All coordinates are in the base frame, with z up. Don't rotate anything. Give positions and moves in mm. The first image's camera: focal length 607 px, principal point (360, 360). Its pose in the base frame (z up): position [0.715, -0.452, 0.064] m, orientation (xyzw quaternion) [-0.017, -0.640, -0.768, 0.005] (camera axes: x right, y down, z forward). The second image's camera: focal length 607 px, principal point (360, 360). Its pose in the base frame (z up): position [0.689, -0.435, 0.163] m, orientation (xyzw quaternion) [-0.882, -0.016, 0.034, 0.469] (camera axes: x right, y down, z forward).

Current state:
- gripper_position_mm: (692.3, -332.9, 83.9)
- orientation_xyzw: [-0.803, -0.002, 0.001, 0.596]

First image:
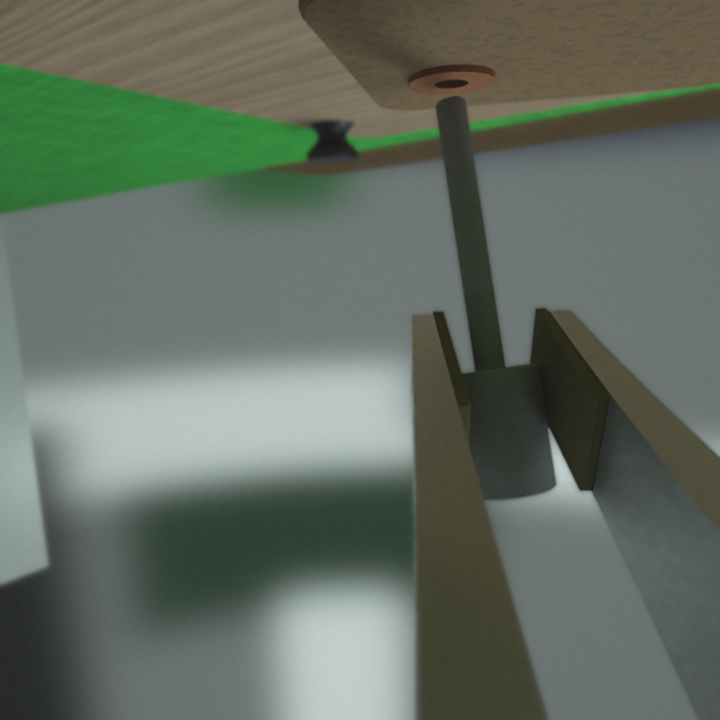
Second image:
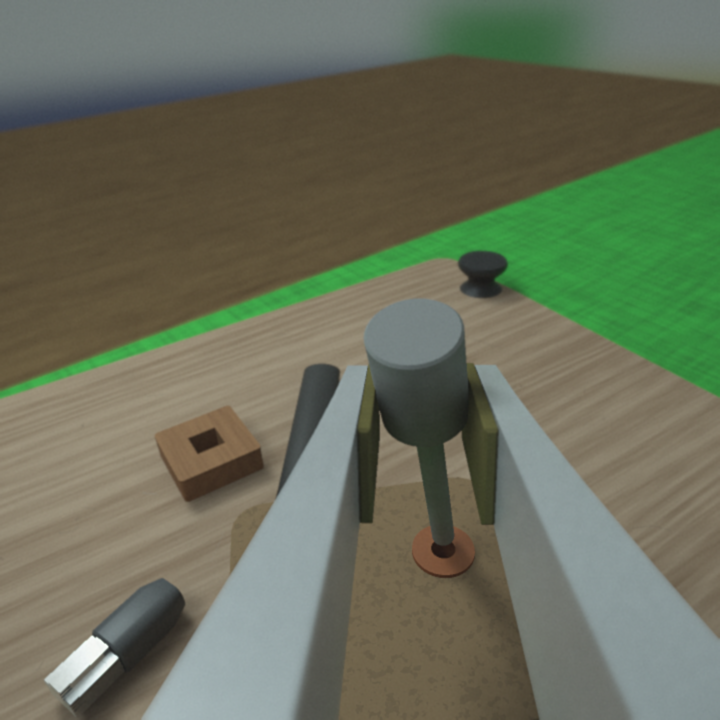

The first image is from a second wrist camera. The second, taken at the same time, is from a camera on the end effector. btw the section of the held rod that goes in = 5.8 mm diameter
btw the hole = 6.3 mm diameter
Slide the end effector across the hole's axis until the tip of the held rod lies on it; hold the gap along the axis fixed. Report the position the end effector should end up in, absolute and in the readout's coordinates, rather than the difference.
(692.3, -334.6, 83.9)
